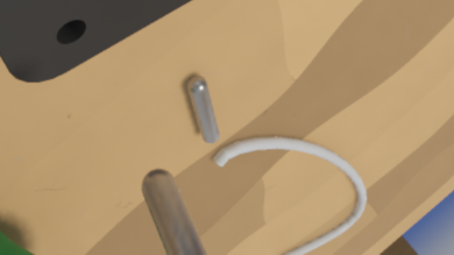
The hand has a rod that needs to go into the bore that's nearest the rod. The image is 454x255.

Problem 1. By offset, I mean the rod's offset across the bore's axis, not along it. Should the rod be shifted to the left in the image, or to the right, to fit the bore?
It should be shifted to the right.
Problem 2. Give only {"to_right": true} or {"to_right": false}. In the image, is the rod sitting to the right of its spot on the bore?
{"to_right": false}
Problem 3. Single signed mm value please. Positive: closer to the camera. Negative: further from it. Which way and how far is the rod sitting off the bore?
1
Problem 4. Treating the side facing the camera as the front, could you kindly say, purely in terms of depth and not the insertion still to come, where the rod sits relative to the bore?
In front of it
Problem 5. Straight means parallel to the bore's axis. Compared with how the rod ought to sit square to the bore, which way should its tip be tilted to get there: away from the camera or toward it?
Away from the camera
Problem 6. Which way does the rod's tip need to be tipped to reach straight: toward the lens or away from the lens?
Away from the lens, by 6.2°.
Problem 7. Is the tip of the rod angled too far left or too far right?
Too far right
